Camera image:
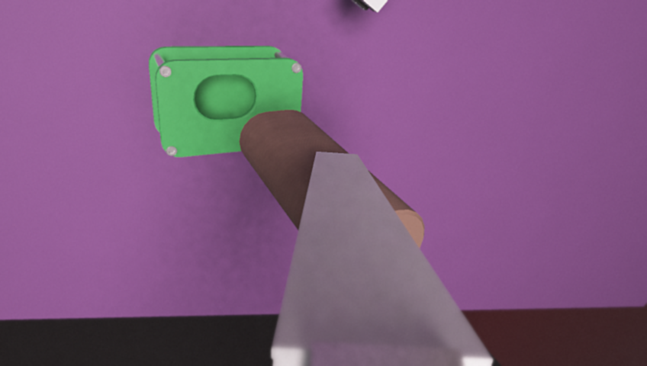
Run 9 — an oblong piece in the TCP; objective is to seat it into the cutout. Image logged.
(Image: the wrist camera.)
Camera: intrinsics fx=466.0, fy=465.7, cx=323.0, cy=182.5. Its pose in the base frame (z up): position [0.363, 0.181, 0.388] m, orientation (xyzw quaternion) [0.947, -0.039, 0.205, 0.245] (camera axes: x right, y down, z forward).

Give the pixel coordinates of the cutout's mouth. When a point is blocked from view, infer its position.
(226, 98)
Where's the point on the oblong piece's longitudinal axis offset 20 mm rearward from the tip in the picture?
(291, 152)
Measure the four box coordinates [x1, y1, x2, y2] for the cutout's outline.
[195, 75, 256, 120]
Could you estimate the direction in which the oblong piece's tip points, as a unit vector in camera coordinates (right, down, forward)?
[-0.44, -0.47, 0.77]
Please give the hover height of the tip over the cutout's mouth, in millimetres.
73 mm
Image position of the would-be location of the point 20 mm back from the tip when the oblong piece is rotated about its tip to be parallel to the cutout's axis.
(289, 151)
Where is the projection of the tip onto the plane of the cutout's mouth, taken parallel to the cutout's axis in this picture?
(237, 93)
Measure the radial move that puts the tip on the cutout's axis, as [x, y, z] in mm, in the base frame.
[-7.4, -2.6, 0.0]
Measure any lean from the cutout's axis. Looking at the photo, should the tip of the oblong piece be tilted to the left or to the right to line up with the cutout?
To the right.
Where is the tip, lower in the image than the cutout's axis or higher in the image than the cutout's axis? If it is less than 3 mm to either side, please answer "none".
none
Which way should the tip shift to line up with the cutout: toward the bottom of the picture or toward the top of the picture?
Down
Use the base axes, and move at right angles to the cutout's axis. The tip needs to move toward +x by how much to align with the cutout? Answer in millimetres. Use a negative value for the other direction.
-7
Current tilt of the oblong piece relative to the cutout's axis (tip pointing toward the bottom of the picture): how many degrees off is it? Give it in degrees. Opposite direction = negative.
-1.8
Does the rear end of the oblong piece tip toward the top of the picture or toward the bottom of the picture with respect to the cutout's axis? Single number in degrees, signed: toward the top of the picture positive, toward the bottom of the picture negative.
-1.8
